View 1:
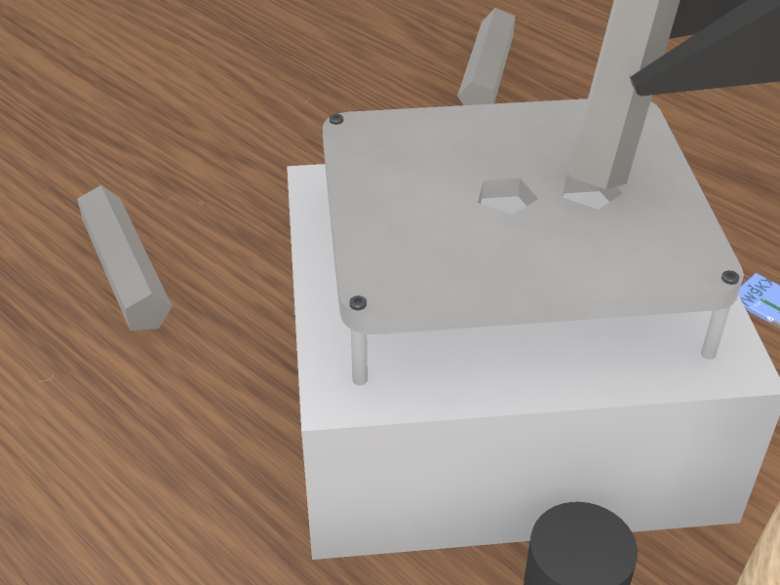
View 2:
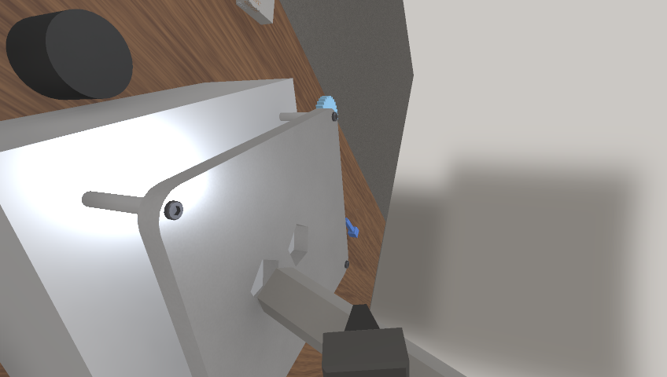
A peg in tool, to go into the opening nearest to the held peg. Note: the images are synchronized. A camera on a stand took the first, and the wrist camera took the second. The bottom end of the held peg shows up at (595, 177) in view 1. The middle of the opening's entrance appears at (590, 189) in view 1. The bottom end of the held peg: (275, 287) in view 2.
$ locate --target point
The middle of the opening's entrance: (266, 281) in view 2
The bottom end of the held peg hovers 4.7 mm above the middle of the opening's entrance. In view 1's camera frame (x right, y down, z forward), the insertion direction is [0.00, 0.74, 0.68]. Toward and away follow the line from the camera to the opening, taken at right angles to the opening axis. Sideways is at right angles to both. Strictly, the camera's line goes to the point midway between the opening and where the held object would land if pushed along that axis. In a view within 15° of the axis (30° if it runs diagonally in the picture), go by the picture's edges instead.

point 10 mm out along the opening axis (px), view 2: (288, 286)
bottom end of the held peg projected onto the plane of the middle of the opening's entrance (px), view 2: (265, 285)
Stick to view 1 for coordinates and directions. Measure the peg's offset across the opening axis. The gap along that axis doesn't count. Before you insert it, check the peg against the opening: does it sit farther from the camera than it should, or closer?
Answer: Farther
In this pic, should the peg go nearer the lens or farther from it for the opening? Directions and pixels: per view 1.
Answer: Nearer
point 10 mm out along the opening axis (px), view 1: (594, 165)
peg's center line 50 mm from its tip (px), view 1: (635, 33)
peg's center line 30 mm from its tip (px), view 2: (336, 328)
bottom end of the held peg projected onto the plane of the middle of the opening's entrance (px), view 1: (593, 188)
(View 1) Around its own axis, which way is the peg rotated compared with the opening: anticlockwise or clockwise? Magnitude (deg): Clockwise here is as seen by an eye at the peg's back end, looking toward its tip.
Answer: anticlockwise, 2 degrees
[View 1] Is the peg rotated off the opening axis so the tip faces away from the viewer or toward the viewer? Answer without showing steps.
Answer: toward
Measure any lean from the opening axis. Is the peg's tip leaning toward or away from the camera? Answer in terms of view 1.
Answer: It's leaning toward the camera.
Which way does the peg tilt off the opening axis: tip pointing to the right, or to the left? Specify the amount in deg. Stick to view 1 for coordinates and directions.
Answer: left, 6 degrees
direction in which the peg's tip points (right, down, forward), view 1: [-0.17, 0.88, 0.44]
